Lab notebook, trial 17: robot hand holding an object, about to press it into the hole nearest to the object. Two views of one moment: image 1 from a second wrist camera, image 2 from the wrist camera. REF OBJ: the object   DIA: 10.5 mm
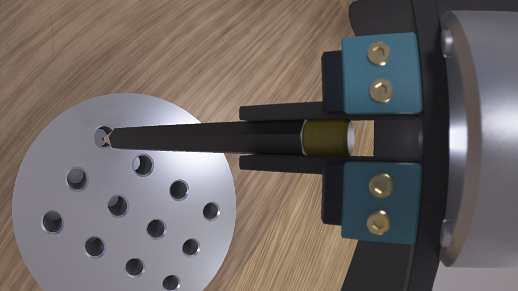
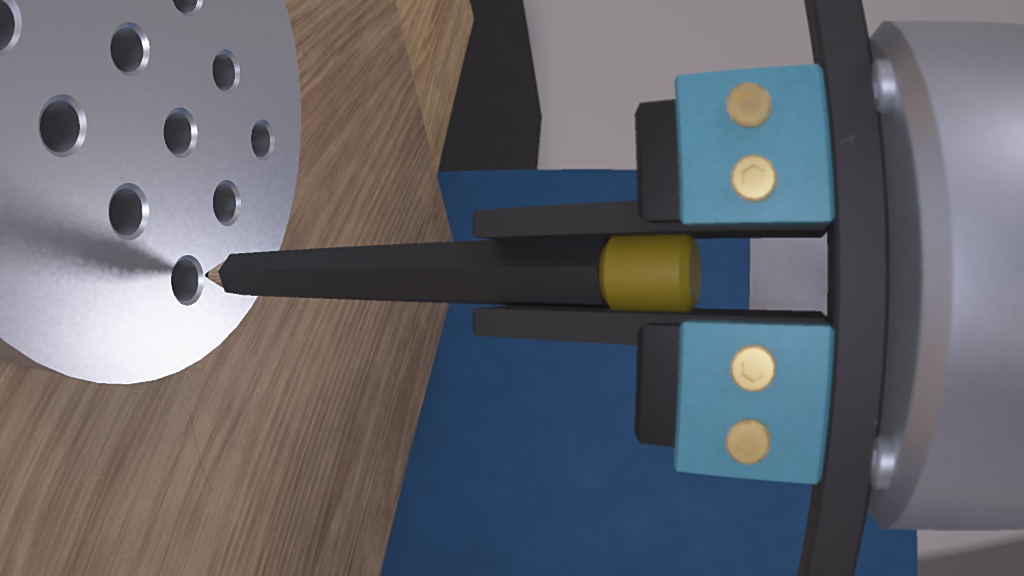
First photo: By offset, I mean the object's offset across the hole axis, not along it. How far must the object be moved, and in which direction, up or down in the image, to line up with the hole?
1.4 mm up

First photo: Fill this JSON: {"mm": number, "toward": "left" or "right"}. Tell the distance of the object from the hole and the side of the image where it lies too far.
{"mm": 1.8, "toward": "left"}

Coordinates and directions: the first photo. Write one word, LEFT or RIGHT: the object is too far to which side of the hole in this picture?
LEFT

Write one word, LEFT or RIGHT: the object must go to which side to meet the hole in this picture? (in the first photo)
RIGHT

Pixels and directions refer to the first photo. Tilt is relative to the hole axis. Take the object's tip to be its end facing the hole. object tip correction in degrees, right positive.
20.1
